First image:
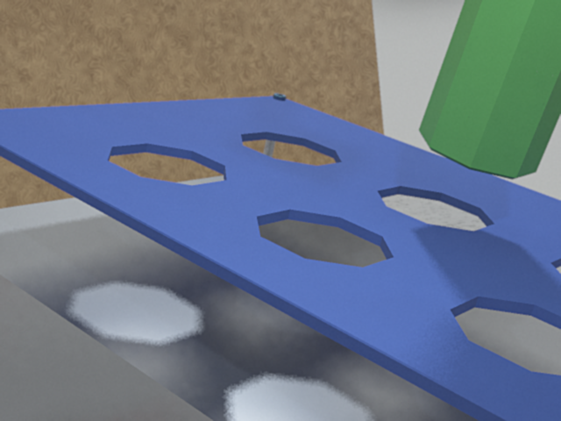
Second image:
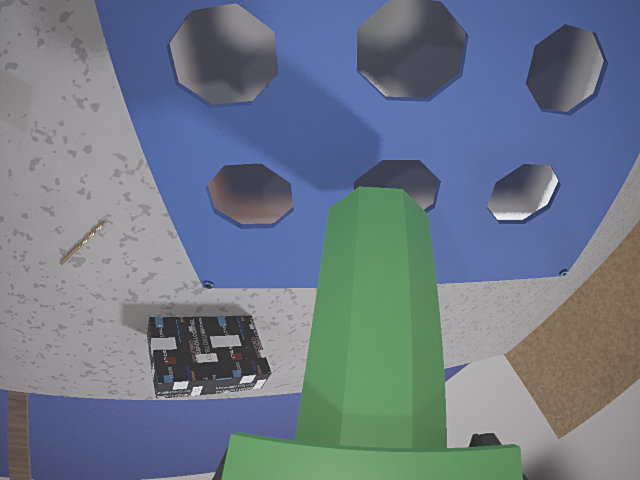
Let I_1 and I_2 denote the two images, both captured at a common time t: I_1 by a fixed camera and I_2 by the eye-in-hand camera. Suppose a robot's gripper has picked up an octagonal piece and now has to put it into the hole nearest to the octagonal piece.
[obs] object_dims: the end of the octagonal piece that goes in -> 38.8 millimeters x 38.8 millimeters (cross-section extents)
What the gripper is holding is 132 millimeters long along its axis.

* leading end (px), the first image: [475, 153]
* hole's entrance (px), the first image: [435, 207]
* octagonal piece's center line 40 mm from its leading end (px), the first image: [518, 42]
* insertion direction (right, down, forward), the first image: [-0.20, 0.93, 0.32]
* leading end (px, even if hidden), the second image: [377, 223]
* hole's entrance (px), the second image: [396, 195]
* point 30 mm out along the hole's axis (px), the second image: [406, 242]
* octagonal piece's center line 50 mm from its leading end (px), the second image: [375, 333]
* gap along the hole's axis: 25.4 mm
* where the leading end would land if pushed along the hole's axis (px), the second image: [371, 184]
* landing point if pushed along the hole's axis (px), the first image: [455, 222]
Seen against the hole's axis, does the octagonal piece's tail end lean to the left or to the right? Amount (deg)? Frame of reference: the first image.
right, 5°
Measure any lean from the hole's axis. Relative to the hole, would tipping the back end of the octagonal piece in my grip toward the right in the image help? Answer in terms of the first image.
No
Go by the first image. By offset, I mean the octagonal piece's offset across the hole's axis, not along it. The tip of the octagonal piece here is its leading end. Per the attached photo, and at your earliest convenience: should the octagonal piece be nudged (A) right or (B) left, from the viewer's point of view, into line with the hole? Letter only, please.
B
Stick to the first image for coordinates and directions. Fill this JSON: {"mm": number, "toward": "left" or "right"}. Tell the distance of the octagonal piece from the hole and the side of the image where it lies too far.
{"mm": 8.5, "toward": "right"}
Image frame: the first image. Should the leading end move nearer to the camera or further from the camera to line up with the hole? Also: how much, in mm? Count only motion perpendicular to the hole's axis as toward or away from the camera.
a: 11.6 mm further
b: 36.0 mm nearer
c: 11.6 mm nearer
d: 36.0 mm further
a
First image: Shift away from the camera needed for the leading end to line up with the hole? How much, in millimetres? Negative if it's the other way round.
11.6
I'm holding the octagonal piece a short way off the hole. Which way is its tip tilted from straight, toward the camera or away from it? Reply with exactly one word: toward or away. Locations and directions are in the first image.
away
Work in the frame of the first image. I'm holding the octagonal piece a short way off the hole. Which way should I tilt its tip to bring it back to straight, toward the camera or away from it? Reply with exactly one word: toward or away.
toward
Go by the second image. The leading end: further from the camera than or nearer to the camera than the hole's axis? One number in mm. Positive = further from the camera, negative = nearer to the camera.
-9.7
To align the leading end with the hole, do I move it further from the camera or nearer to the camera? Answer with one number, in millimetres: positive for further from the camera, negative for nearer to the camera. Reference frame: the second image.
9.7
